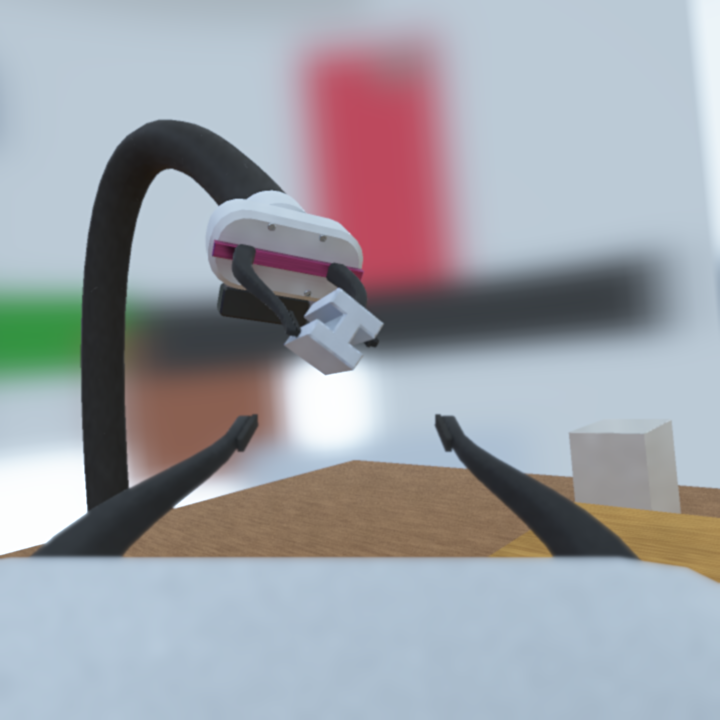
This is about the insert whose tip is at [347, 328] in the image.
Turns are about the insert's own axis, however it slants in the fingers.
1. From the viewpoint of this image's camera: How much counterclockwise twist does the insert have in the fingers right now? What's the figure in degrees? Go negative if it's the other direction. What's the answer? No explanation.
-30
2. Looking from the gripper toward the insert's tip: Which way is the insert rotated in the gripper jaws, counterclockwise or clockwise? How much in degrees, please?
Counterclockwise, 30 deg
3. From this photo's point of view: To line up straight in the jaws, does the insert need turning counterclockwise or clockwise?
Counterclockwise
